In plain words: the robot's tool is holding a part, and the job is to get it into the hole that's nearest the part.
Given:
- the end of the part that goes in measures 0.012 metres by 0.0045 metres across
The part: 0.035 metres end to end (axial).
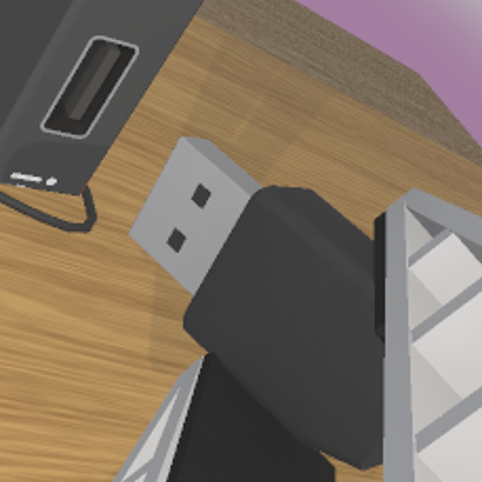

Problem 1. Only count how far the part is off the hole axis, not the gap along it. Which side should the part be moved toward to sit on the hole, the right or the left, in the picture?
left
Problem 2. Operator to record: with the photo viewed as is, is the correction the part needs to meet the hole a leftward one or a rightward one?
Leftward
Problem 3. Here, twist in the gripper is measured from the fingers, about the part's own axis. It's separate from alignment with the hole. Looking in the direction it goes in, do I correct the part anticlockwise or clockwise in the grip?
clockwise
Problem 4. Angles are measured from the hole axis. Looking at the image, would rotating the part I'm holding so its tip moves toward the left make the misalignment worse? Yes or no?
Yes
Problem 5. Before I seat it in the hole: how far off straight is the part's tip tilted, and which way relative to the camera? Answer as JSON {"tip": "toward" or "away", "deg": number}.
{"tip": "toward", "deg": 4}
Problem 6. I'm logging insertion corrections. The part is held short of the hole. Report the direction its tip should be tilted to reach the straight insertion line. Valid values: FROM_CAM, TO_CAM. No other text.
FROM_CAM
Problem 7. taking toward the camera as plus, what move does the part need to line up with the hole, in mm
+2.6 mm
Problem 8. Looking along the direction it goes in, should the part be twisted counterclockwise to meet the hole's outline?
Yes.
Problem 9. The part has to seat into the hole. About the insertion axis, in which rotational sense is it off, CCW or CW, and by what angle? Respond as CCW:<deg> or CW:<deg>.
CW:5
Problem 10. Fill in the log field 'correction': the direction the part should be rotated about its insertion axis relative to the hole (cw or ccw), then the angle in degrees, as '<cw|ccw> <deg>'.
ccw 5
